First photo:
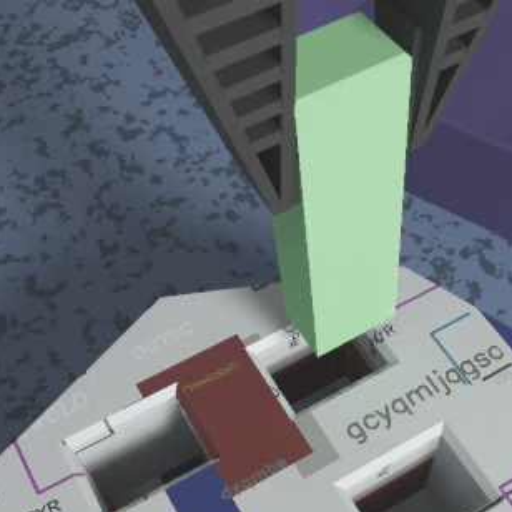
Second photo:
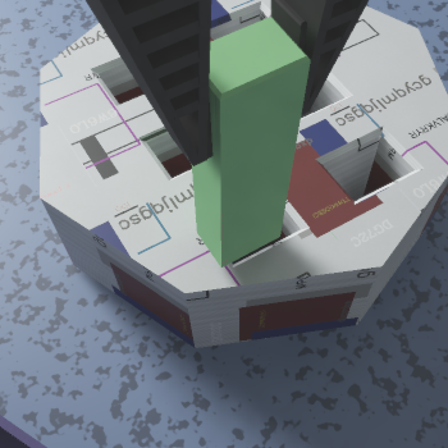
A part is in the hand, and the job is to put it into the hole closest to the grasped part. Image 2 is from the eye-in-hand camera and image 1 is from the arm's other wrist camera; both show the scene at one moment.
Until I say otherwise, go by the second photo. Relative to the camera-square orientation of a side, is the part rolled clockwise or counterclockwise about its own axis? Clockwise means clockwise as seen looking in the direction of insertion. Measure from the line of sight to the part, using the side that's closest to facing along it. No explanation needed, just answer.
counterclockwise
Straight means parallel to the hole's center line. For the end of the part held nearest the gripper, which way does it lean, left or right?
right
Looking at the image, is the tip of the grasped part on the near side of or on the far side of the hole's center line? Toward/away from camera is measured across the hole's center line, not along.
near side
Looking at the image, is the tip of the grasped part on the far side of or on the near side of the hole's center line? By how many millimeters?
near side, 8.0 mm
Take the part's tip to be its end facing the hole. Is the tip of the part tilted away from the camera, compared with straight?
Yes
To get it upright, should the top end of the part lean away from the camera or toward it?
away
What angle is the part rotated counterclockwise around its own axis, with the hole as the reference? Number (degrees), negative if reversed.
1
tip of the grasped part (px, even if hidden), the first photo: (340, 316)
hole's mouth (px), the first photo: (322, 355)
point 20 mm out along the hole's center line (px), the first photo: (320, 306)
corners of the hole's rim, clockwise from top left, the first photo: (255, 350), (347, 303), (389, 360), (295, 410)
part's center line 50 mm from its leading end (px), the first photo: (333, 145)
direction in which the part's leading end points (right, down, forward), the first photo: [0.03, 0.49, 0.87]
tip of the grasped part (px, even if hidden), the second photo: (238, 235)
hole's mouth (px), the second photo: (252, 222)
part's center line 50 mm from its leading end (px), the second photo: (244, 117)
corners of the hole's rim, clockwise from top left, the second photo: (202, 219), (269, 186), (301, 226), (233, 261)
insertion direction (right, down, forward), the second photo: [0.00, 0.45, 0.89]
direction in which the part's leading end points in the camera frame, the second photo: [-0.03, 0.40, 0.91]
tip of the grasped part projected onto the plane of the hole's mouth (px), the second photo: (238, 243)
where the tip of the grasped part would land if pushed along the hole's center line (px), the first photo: (340, 326)
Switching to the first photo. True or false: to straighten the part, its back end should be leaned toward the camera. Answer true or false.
true
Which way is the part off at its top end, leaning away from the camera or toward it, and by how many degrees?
Away from the camera, 3°
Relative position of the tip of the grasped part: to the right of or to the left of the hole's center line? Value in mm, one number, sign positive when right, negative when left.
4.4
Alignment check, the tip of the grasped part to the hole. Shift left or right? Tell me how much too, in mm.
left, 4.4 mm
